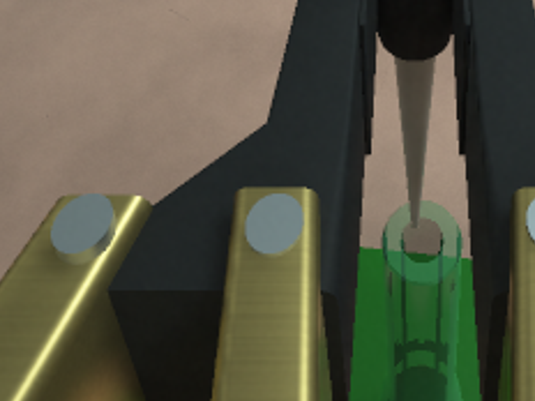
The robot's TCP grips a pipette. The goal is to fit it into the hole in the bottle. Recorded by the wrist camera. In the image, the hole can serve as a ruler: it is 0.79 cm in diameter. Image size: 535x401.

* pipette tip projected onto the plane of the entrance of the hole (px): (415, 255)

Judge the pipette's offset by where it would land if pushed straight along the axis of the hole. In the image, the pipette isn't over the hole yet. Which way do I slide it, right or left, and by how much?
Right, 1.3 mm

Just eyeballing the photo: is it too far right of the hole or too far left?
It's too far left.
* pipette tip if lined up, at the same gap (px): (422, 208)

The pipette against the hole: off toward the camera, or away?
toward the camera

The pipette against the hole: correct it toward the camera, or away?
away
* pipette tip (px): (415, 224)
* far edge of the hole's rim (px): (422, 217)
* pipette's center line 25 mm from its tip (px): (415, 132)
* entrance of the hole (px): (422, 239)

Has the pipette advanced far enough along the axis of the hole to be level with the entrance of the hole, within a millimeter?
no
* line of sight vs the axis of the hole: 28°
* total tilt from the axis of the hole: 0°
